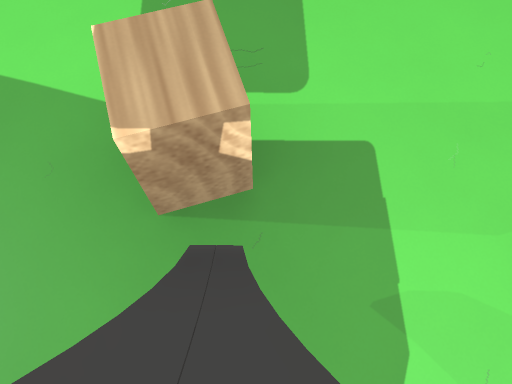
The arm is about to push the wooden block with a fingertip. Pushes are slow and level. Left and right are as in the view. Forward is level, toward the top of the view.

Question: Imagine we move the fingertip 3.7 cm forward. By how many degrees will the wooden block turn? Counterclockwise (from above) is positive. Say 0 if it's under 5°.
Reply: 18

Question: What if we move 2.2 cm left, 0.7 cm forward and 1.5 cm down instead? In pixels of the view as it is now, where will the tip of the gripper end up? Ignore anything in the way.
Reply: [142, 244]
